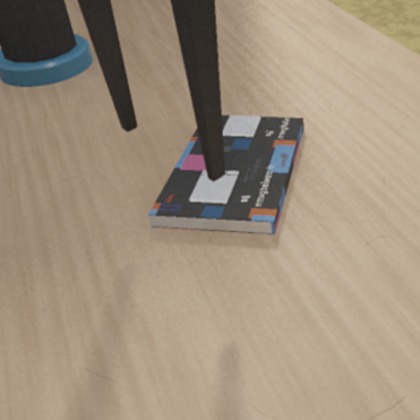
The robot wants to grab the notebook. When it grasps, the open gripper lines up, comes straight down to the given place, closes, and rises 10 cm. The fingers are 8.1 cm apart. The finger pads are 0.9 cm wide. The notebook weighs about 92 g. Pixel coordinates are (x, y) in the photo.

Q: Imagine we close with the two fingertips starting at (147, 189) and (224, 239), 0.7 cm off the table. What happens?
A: It slips out as the fingers close.
